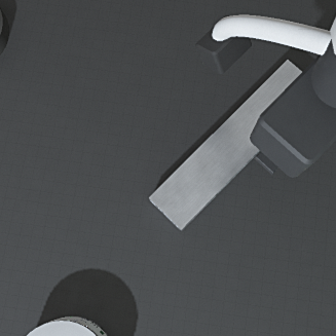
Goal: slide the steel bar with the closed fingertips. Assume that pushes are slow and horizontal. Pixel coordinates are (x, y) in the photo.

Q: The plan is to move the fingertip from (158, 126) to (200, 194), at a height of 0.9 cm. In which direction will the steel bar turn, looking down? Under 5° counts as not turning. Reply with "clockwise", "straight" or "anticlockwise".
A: anticlockwise
